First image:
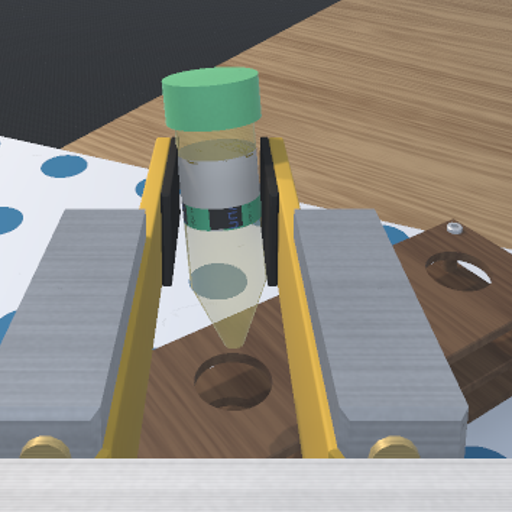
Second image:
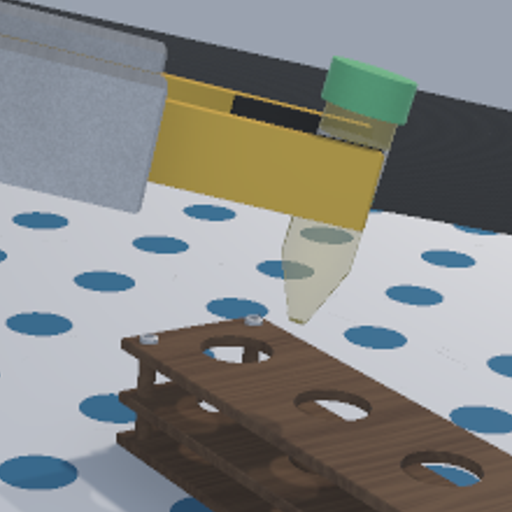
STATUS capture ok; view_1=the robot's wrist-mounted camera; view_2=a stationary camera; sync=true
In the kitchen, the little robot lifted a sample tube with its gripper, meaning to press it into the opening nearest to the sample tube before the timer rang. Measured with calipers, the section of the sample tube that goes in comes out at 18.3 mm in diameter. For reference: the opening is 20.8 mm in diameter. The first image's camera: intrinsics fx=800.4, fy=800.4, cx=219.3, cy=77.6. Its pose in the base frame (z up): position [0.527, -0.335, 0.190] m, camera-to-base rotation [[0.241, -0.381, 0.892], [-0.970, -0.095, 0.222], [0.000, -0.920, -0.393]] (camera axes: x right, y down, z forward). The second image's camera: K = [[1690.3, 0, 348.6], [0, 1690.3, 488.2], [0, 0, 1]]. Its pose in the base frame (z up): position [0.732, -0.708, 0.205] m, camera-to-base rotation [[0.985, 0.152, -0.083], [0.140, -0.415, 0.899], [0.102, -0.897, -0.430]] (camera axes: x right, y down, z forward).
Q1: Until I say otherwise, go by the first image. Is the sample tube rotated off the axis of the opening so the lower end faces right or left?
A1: Right

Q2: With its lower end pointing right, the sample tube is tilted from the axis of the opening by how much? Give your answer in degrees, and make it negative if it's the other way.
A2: 5.3

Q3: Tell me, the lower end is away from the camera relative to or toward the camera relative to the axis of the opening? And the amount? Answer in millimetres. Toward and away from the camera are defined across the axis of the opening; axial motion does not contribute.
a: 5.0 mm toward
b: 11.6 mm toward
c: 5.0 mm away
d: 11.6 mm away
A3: b

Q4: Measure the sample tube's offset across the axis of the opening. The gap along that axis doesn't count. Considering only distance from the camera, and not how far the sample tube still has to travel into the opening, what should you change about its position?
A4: Move it farther from the camera

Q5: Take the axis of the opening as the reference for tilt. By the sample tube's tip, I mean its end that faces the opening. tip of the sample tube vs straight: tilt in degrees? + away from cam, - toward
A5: -12.3°

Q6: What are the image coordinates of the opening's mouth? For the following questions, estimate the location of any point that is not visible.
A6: (233, 380)

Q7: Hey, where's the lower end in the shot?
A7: (234, 343)

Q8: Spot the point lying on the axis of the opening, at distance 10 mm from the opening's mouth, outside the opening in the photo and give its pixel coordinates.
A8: (233, 351)

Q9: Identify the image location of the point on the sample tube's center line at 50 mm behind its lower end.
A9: (216, 144)

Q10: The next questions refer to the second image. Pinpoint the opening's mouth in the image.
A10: (332, 404)

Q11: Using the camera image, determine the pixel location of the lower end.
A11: (296, 321)

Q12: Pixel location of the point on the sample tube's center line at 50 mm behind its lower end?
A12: (355, 133)

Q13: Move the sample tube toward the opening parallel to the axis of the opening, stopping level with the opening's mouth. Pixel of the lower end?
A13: (289, 402)

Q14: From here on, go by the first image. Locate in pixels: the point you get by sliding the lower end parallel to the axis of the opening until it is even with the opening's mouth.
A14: (233, 414)
